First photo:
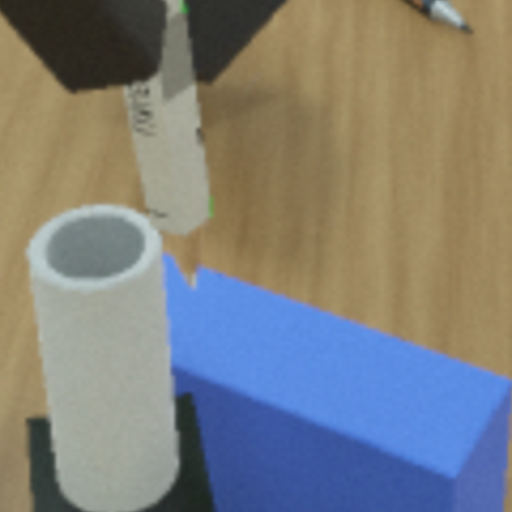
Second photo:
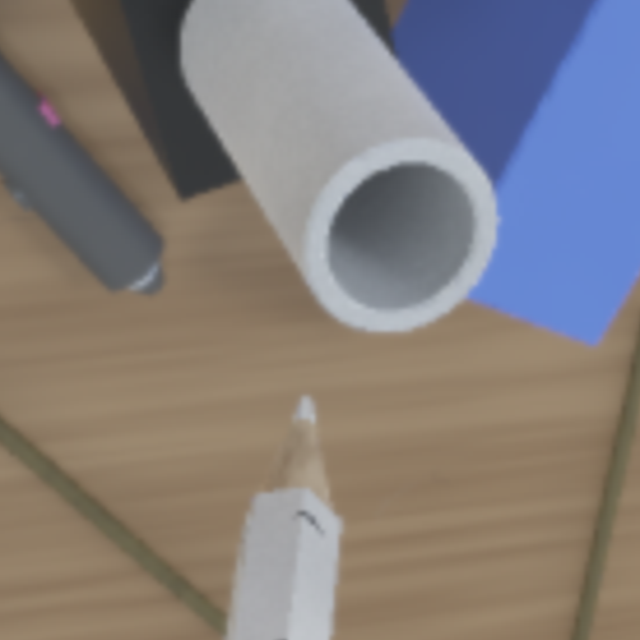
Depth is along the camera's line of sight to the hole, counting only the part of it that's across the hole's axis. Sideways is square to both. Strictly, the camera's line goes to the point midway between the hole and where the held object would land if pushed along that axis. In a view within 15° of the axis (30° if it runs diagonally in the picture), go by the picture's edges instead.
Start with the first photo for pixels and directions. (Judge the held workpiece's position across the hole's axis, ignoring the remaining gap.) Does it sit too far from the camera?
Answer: No.
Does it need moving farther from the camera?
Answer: Yes.
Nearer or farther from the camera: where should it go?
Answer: farther
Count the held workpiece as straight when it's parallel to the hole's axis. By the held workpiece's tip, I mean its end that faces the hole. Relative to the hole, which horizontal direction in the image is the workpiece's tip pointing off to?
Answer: Right
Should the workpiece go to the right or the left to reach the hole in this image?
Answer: The left
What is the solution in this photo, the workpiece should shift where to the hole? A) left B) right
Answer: A
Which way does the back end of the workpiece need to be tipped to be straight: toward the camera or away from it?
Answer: The back end needs to be tipped away from the camera.
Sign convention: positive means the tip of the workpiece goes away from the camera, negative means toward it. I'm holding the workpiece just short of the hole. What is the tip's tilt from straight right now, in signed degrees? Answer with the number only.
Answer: 20
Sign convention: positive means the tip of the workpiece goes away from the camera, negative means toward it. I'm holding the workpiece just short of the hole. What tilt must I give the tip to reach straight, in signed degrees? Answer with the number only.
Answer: -20
